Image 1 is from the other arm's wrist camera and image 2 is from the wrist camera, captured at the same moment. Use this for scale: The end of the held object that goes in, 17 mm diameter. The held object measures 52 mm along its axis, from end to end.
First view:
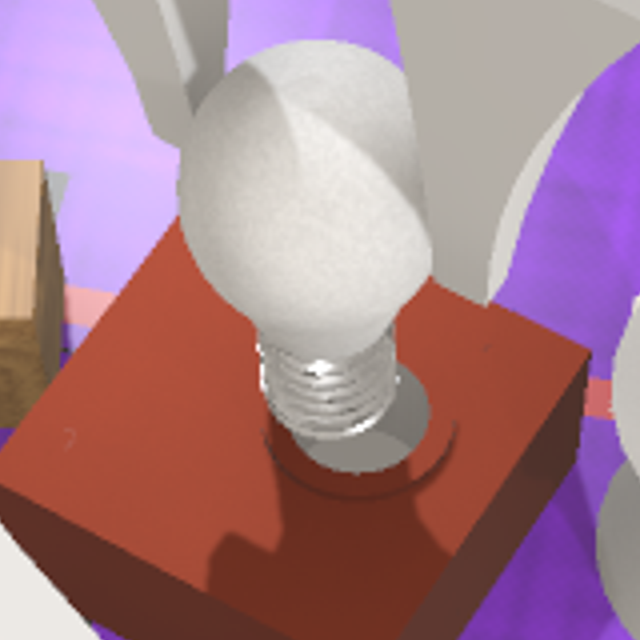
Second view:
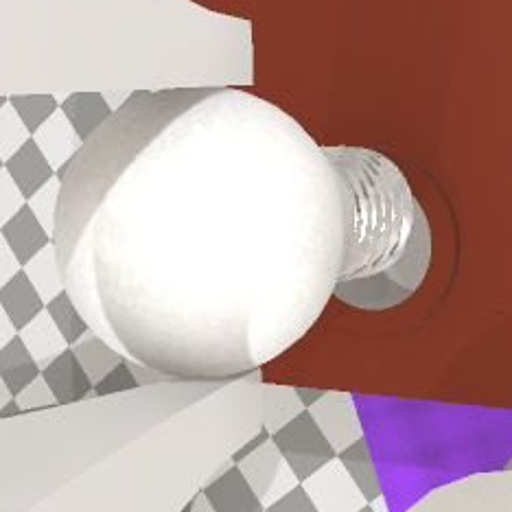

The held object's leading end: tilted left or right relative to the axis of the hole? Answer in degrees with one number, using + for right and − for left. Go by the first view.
1

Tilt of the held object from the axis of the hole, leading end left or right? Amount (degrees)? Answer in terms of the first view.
right, 1°

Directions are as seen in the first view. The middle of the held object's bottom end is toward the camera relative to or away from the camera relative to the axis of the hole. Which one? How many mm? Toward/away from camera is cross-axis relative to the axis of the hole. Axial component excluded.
away, 2 mm

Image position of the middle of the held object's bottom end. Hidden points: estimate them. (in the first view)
(329, 386)

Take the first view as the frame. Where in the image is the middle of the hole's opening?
(358, 411)

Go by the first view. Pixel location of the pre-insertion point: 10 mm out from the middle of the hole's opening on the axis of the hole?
(358, 364)

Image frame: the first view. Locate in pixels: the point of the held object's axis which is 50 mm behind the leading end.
(310, 102)

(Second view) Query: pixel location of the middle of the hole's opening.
(367, 241)

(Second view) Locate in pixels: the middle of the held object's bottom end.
(357, 210)

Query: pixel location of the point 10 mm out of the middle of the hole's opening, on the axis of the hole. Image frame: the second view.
(330, 249)

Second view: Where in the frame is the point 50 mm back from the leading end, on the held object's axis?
(120, 239)

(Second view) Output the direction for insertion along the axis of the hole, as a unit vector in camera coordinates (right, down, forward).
[0.57, -0.01, 0.82]

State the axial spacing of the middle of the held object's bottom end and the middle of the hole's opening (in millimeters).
2 mm

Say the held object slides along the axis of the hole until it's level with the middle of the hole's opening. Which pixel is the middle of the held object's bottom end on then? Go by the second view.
(366, 209)

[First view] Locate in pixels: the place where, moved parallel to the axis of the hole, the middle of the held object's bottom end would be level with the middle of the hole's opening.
(330, 398)
